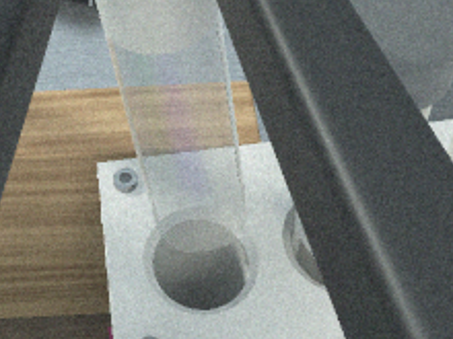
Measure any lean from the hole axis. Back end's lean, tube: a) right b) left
b
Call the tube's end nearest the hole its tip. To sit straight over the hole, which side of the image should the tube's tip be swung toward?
Left
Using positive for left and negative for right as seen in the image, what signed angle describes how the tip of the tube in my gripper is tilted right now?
-7°
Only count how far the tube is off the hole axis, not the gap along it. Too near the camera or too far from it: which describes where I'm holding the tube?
Too far from it.
